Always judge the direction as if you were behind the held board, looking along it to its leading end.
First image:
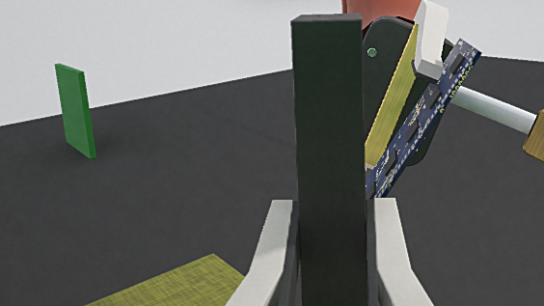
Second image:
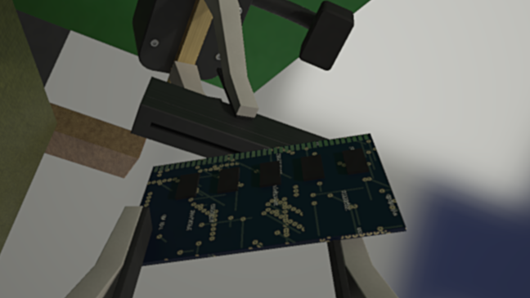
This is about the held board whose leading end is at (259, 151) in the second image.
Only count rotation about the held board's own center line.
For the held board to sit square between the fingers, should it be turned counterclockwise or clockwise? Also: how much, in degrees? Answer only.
10° clockwise

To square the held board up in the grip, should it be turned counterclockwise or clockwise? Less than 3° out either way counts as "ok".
Clockwise

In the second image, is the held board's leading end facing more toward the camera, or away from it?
Away
